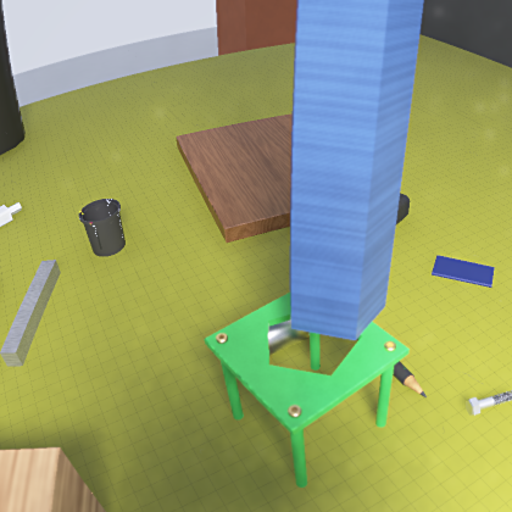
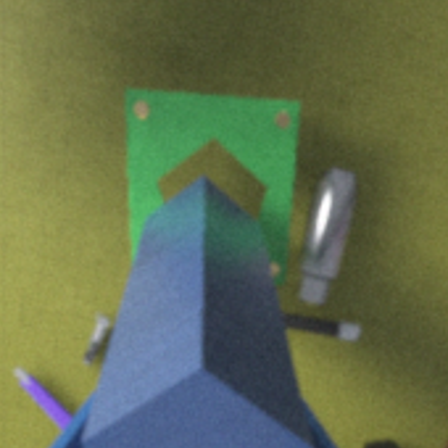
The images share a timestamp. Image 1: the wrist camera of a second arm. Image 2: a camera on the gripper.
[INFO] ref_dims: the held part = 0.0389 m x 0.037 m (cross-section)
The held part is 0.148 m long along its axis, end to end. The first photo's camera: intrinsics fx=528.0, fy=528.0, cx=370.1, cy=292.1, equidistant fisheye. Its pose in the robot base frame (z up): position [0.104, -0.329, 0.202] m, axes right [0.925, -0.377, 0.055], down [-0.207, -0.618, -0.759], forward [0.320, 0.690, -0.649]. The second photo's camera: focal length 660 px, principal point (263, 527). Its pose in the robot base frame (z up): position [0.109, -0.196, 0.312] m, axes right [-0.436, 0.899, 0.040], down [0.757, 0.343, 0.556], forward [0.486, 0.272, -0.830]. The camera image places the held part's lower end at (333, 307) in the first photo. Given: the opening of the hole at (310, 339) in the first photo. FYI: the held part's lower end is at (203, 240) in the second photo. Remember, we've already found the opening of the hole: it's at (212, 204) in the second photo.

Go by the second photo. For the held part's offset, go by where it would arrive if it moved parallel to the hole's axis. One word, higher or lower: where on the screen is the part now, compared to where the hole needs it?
lower

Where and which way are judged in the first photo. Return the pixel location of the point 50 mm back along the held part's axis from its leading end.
(340, 189)

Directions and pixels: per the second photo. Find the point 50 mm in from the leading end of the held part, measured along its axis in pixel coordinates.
(202, 288)

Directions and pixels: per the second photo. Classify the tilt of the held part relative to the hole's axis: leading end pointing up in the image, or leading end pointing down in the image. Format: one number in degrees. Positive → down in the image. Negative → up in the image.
-5

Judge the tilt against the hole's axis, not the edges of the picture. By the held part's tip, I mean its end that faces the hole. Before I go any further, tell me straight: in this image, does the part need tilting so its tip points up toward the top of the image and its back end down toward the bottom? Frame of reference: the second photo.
No

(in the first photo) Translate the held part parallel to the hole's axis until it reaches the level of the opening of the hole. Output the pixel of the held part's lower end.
(333, 331)

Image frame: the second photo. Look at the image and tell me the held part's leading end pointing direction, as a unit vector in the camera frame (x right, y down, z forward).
[-0.07, -0.62, 0.78]

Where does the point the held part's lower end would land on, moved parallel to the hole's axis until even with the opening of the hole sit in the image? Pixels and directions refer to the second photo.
(204, 233)

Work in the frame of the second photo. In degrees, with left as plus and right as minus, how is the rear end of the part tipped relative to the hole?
-2°

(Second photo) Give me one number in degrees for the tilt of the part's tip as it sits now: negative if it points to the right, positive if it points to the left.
+2°

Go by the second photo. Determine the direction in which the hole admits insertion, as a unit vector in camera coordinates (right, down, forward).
[-0.04, -0.56, 0.83]

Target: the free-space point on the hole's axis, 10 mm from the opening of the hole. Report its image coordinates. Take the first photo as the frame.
(309, 321)

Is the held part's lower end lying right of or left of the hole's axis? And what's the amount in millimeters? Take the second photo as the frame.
Left, 3.3 mm

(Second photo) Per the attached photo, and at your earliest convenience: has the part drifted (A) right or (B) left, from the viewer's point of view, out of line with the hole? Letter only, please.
B
